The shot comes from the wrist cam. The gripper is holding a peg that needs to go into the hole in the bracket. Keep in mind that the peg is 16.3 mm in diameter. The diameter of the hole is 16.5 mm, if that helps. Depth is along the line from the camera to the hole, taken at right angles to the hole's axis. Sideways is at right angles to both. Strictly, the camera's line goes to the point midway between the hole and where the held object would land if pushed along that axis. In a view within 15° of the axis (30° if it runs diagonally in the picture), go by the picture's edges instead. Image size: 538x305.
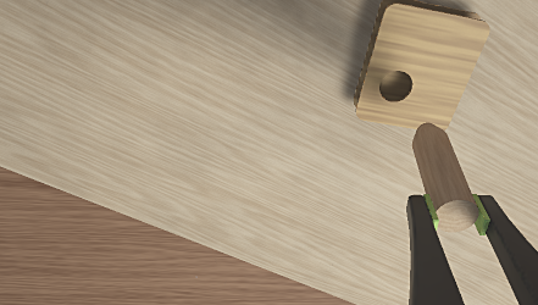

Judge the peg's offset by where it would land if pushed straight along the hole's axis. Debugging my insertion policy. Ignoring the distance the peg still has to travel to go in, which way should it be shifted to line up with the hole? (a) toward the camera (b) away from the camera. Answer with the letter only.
a
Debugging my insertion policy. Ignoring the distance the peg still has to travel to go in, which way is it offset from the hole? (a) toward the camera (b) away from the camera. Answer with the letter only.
b
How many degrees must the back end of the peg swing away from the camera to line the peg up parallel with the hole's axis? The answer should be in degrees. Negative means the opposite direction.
-1
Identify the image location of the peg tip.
(426,131)
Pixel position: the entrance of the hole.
(396,86)
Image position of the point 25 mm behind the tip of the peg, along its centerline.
(437,162)
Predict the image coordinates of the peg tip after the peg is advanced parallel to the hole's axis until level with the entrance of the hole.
(415,107)
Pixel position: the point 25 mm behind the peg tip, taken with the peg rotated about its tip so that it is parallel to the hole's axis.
(439,160)
